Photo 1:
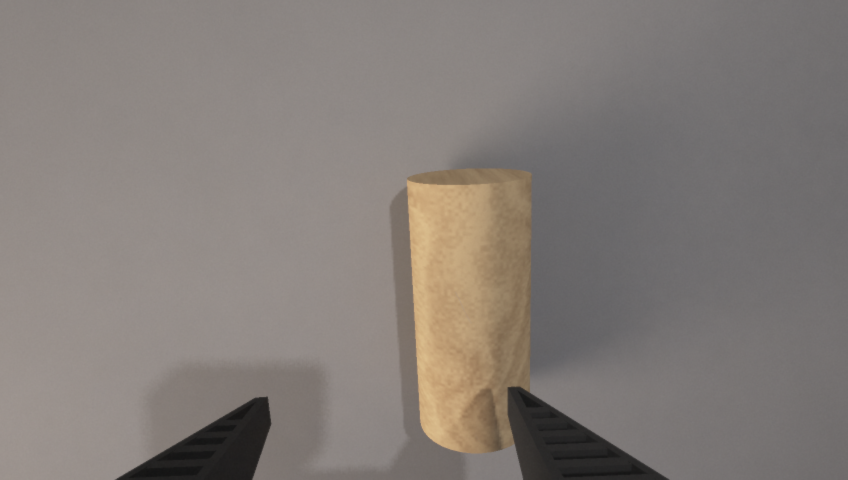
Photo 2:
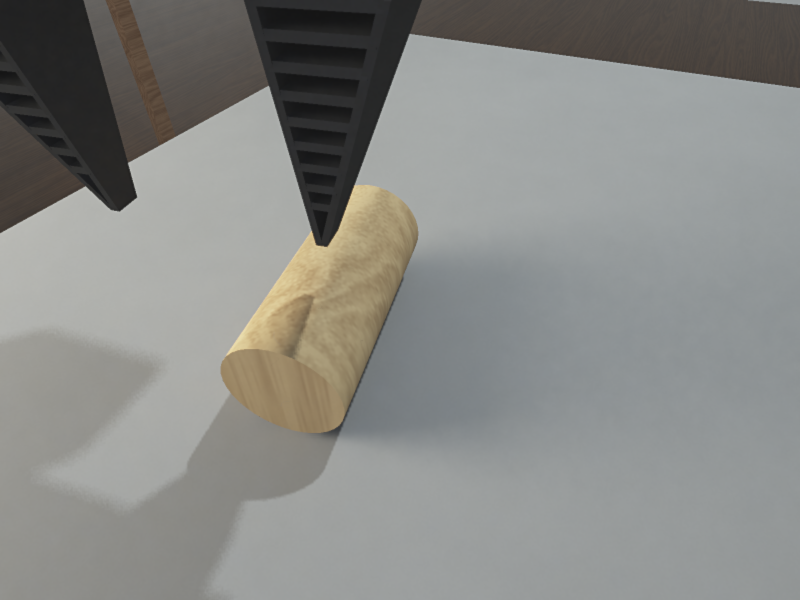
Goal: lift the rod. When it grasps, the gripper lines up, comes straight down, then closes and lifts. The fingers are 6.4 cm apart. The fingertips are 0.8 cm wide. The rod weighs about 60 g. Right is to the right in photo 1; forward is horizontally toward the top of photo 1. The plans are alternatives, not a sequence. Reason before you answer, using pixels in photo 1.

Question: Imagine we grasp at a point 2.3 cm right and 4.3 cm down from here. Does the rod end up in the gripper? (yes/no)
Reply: Open fingertips: [370, 336] and [550, 329]
Their height above the table: 1.2 cm
Way in: clear.
The fingers overlap it by 2.6 cm from their tips.
Width at the pads: 3.8 cm
Once gripped, the pads press on it head-on.
Weight: about 60 g
Center of mass: [471, 304], 1.4 cm horizontally from the middle of where it's gripped
The pads can hold that.
Answer: yes

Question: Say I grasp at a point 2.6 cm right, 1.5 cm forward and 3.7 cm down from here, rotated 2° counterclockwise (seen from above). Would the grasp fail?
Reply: Open fingertips: [377, 308] and [568, 293]
Their height above the table: 1.9 cm
Way in: clear.
The fingers overlap it by 2.0 cm from their tips.
Width at the pads: 3.8 cm
Once gripped, the pads press on it head-on.
Weight: about 60 g
Center of mass: [471, 304], 0.1 cm horizontally from the middle of where it's gripped
The pads can hold that.
Answer: No.
